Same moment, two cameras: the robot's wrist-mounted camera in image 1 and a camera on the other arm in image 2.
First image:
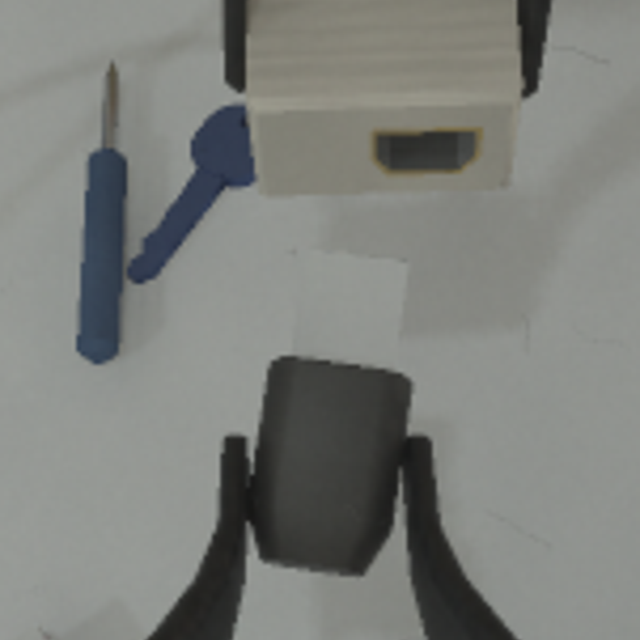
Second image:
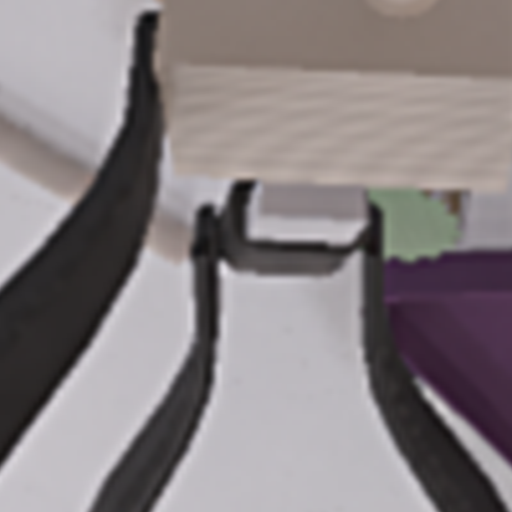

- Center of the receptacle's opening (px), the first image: (425, 152)
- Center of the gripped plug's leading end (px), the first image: (357, 263)
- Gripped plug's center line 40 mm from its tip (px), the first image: (312, 567)
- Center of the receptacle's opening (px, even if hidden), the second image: (395, 106)
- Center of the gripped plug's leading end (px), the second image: (314, 187)
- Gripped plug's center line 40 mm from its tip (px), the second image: (278, 243)
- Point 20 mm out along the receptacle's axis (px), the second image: (392, 189)
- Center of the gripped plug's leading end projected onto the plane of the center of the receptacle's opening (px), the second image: (310, 111)
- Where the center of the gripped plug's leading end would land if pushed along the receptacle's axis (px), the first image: (355, 149)

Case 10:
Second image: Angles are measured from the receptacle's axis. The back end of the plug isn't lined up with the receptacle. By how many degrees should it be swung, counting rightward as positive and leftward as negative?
+8.5°

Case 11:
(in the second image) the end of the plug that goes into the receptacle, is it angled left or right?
right

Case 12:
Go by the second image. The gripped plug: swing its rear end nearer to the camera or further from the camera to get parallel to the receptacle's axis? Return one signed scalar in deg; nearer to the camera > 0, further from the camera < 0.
15.7

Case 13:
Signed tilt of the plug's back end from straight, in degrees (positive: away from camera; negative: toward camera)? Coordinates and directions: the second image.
+15.7°

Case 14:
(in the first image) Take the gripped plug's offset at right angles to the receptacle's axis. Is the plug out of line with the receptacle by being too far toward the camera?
Yes

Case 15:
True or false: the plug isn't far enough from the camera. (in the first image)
True
